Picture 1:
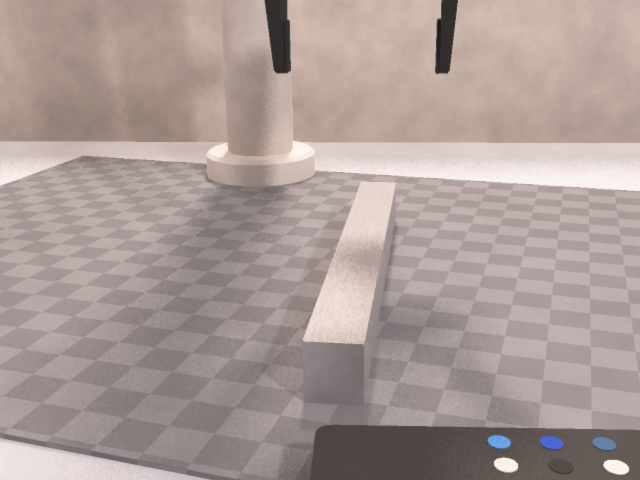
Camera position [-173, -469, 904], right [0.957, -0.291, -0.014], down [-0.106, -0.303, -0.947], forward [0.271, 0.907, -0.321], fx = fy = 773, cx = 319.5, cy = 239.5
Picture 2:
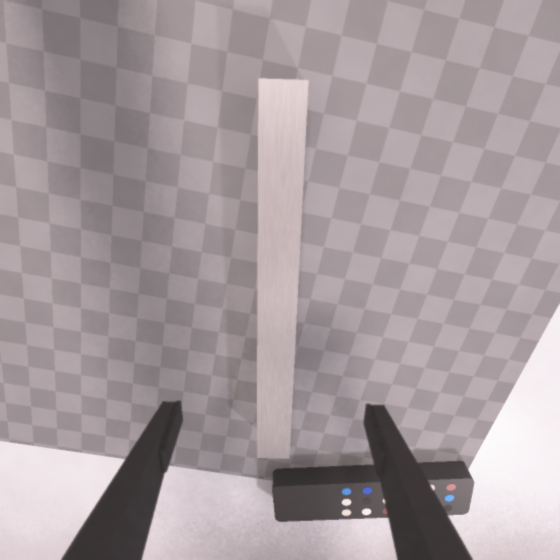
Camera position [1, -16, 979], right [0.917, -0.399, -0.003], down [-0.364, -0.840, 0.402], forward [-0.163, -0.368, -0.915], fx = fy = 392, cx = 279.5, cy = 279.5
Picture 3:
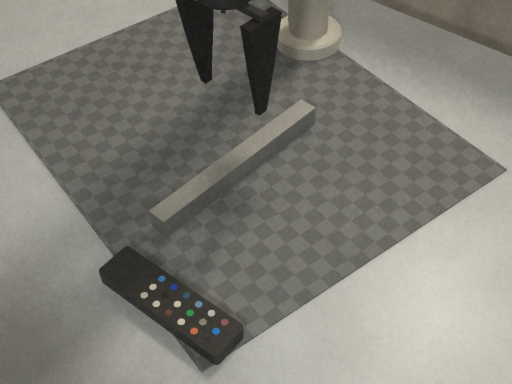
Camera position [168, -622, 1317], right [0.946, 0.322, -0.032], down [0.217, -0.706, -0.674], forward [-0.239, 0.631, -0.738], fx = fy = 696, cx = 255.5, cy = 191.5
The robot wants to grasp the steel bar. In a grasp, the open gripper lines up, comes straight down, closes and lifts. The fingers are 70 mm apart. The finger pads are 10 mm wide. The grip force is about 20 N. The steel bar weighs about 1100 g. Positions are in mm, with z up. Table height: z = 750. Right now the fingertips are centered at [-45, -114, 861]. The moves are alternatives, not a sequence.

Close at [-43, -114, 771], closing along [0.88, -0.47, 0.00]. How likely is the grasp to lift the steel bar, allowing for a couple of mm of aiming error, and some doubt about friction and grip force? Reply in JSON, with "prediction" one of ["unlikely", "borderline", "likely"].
{"prediction": "likely"}

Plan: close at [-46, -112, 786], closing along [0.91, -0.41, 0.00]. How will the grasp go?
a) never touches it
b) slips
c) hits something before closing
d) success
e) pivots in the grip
a

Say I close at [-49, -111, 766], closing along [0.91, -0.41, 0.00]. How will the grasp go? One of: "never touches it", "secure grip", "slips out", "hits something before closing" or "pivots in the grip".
secure grip

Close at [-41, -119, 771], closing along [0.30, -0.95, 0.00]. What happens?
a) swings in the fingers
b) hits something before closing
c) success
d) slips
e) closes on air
d

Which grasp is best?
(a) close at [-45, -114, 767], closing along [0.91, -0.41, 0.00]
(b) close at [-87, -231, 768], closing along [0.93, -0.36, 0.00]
(a)
